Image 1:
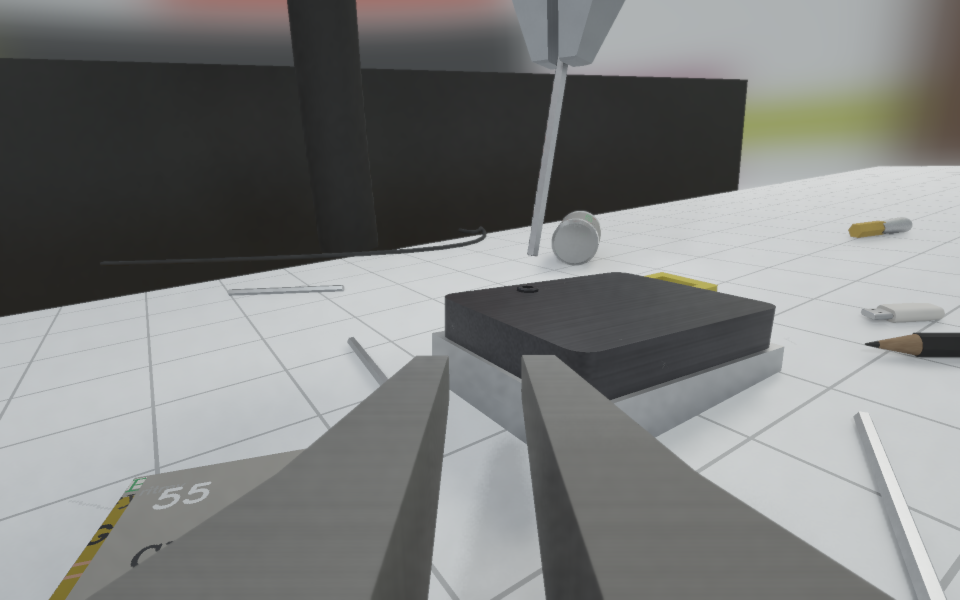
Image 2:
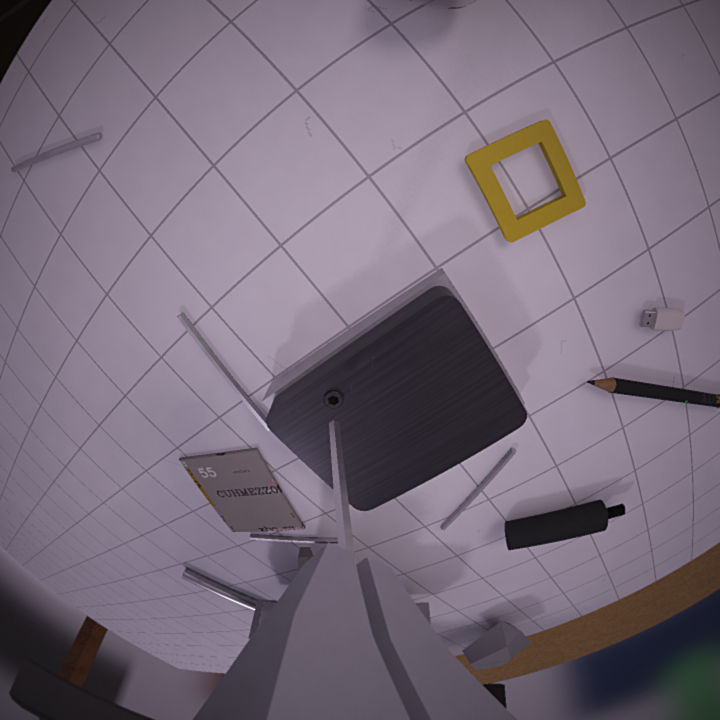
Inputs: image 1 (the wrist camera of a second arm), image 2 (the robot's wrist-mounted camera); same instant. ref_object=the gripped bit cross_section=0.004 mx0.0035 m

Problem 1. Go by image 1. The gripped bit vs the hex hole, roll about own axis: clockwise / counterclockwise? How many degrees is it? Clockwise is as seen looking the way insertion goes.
Clockwise, 4°
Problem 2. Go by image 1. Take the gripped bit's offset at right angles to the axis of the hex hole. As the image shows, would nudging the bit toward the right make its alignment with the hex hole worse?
Yes
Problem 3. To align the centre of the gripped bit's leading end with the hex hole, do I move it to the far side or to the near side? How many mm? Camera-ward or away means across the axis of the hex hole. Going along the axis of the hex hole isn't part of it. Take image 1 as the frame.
Far side, 3 mm
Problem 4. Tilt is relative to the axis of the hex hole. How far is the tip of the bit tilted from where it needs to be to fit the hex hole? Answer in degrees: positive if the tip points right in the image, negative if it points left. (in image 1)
-7°
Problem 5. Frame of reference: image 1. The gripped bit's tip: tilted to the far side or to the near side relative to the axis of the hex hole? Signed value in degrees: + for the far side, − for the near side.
-5
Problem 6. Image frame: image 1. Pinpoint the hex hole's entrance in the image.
[527, 287]
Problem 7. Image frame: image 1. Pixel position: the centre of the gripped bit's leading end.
[532, 255]
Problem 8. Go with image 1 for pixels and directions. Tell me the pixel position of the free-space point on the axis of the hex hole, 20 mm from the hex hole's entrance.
[529, 229]
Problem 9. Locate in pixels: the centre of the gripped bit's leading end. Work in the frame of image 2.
[334, 424]
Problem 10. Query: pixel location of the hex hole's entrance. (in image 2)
[333, 400]
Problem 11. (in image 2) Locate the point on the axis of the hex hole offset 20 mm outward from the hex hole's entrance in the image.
[328, 432]
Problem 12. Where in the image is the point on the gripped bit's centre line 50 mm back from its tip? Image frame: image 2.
[344, 528]
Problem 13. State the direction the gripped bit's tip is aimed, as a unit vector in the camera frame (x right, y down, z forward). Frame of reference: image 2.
[-0.10, -0.35, 0.93]
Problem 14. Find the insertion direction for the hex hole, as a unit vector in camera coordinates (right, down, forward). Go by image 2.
[0.01, -0.43, 0.90]
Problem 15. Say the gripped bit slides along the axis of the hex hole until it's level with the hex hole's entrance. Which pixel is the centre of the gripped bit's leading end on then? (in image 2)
[336, 407]
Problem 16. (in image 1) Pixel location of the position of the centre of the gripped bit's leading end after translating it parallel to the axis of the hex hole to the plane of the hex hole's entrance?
[530, 288]
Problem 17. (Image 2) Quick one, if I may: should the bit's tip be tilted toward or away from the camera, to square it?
Toward
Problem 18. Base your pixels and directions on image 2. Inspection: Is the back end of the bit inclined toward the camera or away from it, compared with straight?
The back end is inclined 5° toward the camera.
